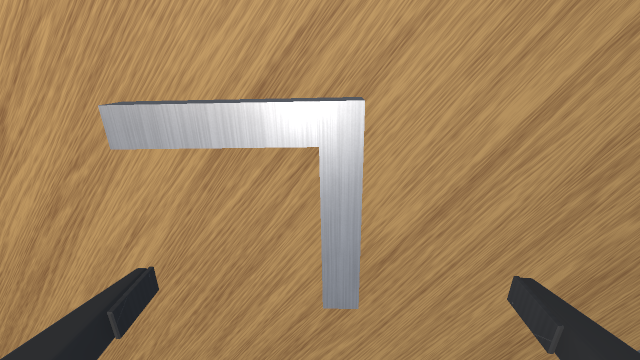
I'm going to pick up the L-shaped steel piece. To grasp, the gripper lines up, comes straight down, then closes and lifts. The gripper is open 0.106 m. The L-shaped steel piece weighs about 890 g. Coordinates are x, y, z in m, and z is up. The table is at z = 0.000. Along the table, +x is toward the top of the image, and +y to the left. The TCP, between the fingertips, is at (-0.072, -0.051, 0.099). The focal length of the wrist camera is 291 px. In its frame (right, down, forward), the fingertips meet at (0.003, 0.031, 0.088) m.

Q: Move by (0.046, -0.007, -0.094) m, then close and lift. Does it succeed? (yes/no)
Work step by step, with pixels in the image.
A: Open fingertips: (248, 95) and (444, 96)
Their height above the table: 0.006 m
Way in: a finger hits the L-shaped steel piece at (241, 106).
Answer: no

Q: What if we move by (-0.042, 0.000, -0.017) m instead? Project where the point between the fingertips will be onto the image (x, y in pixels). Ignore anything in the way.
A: (328, 336)

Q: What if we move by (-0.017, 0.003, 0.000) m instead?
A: (320, 324)

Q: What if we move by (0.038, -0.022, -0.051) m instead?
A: (384, 125)
